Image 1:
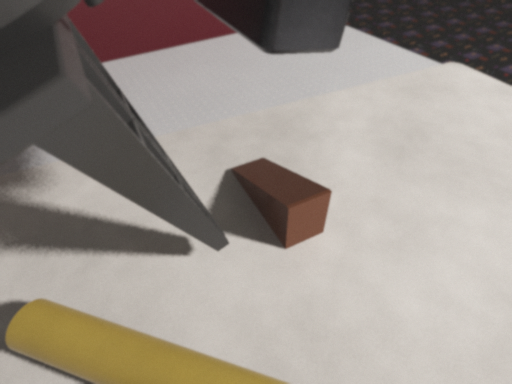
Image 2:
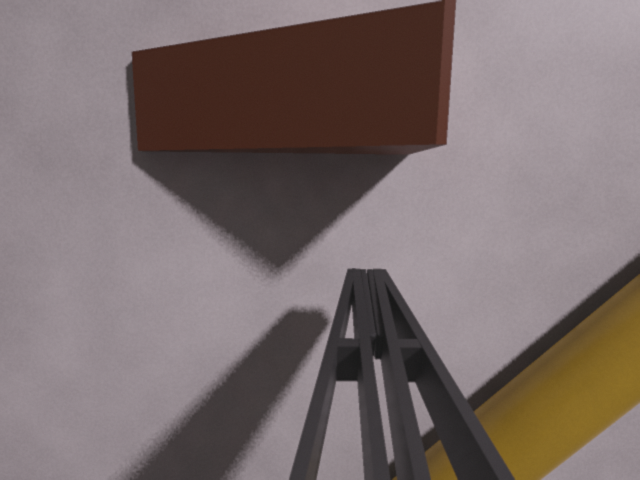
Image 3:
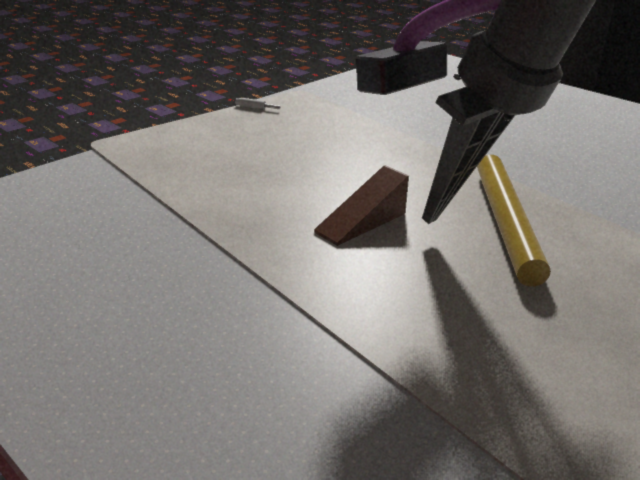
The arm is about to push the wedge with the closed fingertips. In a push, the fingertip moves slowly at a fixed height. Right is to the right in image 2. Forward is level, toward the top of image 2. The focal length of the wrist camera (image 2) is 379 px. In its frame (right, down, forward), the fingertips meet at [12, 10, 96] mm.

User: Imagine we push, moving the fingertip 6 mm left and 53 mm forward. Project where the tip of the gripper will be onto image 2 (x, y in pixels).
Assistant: [344, 58]

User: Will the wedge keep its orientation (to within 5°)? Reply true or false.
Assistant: false

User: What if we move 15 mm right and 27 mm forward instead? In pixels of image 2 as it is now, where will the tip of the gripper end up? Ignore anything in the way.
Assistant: [429, 172]
